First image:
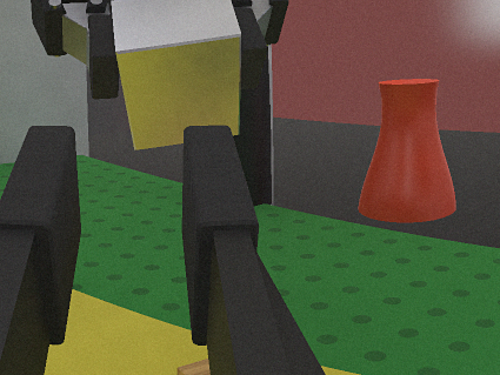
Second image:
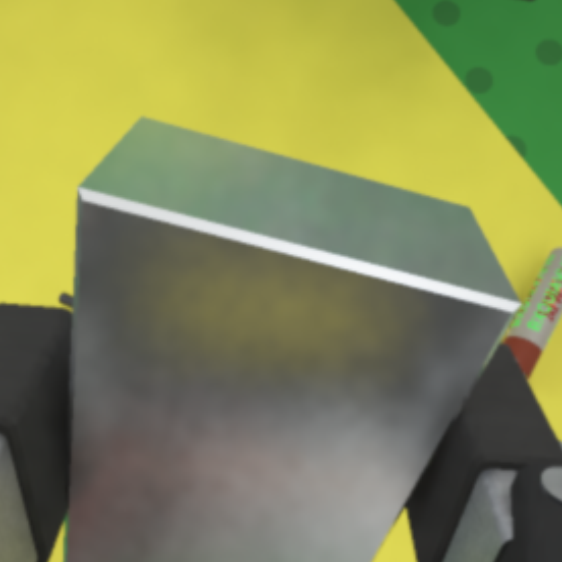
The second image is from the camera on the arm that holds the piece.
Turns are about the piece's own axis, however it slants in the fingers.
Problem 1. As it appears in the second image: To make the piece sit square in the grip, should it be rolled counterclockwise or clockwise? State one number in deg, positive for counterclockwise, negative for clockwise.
9
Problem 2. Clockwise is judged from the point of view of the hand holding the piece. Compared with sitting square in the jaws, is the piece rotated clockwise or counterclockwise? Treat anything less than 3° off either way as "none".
Clockwise
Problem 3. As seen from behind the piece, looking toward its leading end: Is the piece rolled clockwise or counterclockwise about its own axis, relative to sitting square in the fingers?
Clockwise
